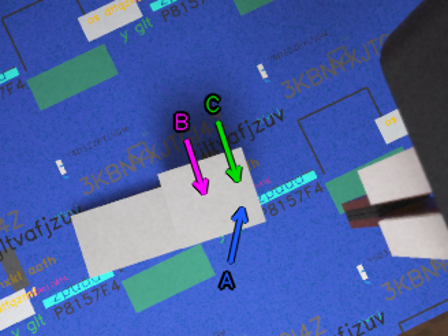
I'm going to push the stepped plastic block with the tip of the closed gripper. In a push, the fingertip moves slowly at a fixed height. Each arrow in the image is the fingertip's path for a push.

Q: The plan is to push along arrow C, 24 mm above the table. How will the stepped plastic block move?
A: It slides, and turns clockwise by about 20° (seen from above).

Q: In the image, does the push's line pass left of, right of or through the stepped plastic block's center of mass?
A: Right of it

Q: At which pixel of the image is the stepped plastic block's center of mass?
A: (194, 207)

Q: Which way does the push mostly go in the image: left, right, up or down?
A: down

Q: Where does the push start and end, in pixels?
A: From (218, 122) to (237, 179)
